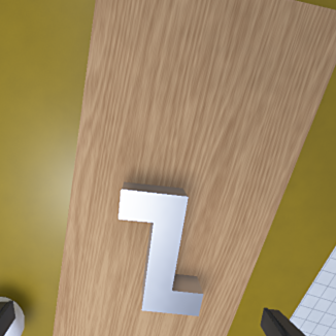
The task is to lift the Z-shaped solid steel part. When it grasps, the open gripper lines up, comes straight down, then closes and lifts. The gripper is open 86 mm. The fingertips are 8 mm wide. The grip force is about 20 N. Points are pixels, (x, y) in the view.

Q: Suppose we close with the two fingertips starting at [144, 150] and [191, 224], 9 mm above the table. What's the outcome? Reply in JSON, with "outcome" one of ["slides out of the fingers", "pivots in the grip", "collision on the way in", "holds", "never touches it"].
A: {"outcome": "slides out of the fingers"}
